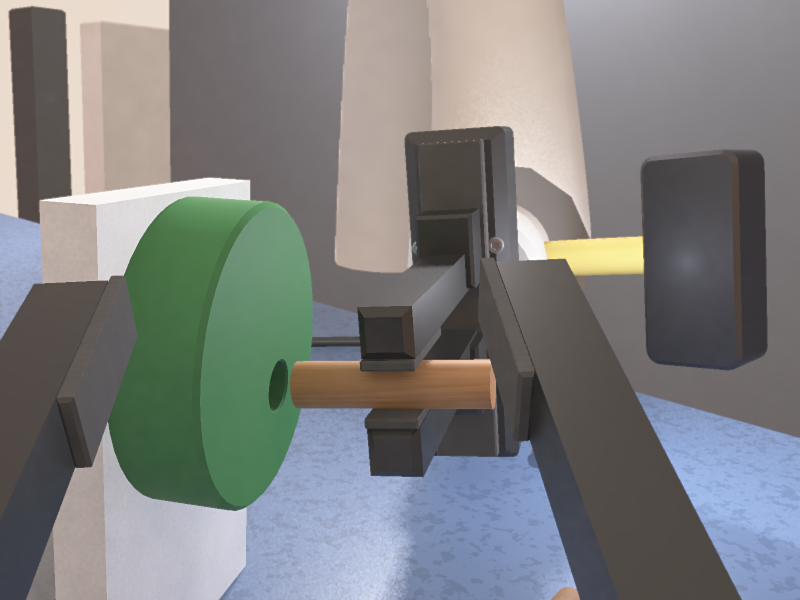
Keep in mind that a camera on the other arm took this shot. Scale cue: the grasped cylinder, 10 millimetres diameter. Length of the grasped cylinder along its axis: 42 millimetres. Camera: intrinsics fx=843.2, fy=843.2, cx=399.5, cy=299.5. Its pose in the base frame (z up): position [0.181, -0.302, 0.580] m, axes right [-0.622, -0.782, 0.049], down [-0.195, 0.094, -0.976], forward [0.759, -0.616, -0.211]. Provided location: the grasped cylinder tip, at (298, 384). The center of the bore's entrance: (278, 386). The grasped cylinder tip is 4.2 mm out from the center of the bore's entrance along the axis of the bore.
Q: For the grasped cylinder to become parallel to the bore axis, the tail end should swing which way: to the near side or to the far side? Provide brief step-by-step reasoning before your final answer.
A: If it were straight, the grasped cylinder would be seen about 72° from end-on
It's seen about 70° from end-on
Its tail end leans 72 - 70 = 2° to the near side, so its leading end points to the far side
Final answer: Far side
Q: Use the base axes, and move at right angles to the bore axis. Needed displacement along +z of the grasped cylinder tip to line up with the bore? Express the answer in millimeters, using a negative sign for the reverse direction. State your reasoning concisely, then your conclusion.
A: Move toward the bottom of the picture ≈ 0.8 mm, along [-0.21, 0.26, -0.94]
Move to the far side ≈ -0.4 mm, along [0.59, -0.73, -0.33]
z: 0.8 × -0.94 + -0.4 × -0.33 = -0.6 mm
Final answer: -0.6
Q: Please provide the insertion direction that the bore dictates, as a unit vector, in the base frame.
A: [0.78, 0.63, 0.00]
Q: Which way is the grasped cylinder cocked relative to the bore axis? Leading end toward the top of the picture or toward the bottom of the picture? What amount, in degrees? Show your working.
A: Leading end at (298, 384)
30 mm back along its center line: (436, 384)
If it were straight, that would be at (436, 401)
The difference has a component of 16.5 px toward the top of the picture
At about 4.87 px/mm, that's 16.5 / 4.87 = 3.4 mm
Its tail end leans asin(3.4 / 30) = 7° that way, so its leading end points toward the bottom of the picture
Final answer: Down, 7°
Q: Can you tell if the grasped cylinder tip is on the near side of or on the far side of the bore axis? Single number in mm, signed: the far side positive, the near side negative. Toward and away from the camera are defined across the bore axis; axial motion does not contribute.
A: 0.4
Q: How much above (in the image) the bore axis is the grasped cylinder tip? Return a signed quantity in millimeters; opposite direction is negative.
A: 0.8
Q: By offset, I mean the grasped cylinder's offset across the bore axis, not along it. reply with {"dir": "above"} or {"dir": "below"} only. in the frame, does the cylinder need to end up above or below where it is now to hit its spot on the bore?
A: {"dir": "below"}
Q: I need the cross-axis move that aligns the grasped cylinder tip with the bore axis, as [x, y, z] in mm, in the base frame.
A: [-0.4, 0.5, -0.6]
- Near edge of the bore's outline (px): (270, 385)
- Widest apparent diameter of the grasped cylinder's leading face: 47 px
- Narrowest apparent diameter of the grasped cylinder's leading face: 16 px
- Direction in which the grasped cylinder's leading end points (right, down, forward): [-0.97, 0.02, 0.23]
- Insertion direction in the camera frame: [-0.97, -0.09, 0.20]
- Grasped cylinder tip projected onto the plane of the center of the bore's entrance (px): (279, 382)
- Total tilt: 7°
